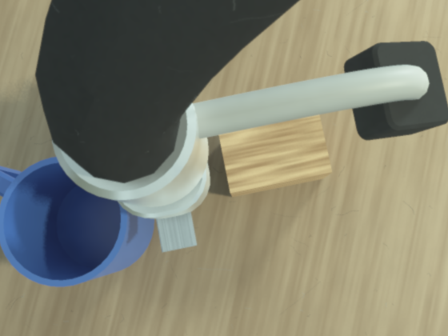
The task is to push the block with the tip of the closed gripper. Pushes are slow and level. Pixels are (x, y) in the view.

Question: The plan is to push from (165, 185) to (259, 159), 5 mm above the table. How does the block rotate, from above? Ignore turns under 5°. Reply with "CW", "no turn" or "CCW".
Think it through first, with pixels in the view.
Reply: In the view, it goes mostly right.
The center of mass is at (273, 156).
The push's line passes through the center of mass.
Pushing right, through the center of mass, slides it with almost no turn.
Answer: no turn
